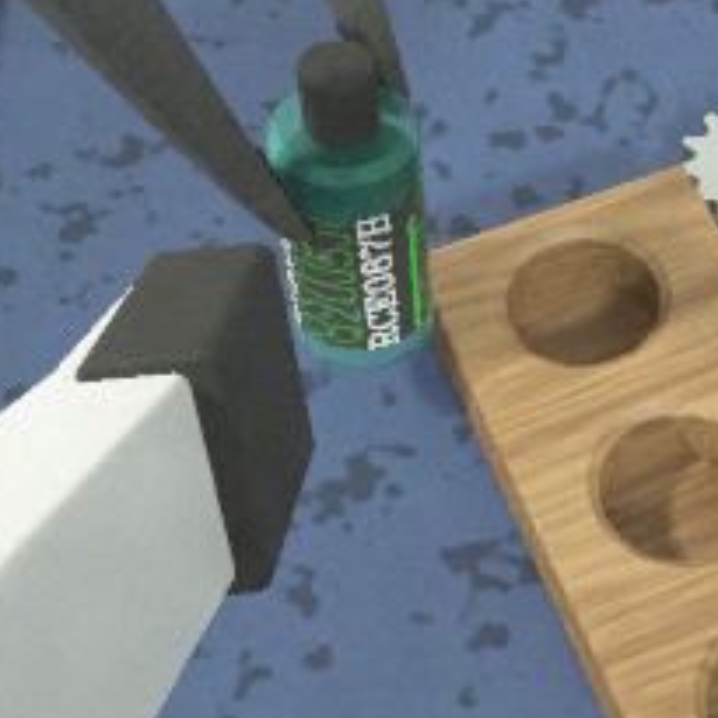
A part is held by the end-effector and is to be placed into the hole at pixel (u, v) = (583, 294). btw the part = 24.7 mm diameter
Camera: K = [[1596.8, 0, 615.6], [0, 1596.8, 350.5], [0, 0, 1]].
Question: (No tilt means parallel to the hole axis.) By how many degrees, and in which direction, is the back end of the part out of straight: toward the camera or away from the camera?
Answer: 5°, away from the camera
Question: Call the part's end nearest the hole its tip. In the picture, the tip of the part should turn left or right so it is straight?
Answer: right
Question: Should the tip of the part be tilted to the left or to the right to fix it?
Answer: The tip should be tilted to the right.
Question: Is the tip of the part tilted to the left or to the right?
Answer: The tip is tilted to the left.
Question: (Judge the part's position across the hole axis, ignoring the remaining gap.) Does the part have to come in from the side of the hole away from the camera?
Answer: No
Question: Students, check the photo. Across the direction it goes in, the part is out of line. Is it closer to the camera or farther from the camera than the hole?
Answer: Closer
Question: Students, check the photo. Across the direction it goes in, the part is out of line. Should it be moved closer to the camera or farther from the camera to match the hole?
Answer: Farther
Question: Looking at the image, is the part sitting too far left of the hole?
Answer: Yes
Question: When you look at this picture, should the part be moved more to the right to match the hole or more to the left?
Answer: right
